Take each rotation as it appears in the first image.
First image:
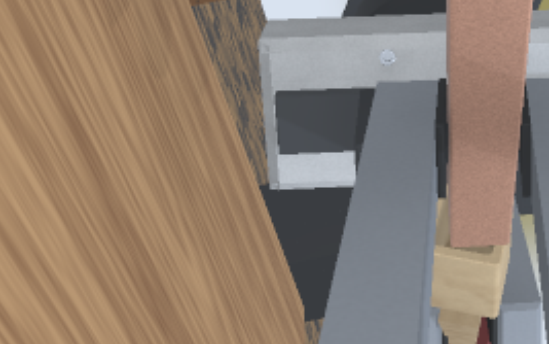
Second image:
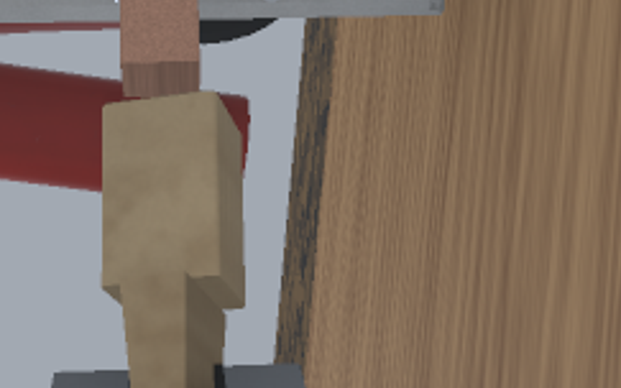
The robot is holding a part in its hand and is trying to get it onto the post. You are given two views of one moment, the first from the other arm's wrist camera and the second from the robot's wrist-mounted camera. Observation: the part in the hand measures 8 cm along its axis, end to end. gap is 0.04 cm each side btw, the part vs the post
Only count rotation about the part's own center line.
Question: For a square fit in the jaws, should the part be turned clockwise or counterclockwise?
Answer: counterclockwise
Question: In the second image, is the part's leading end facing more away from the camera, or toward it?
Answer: away
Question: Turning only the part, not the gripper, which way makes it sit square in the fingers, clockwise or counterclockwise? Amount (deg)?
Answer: counterclockwise, 15 deg
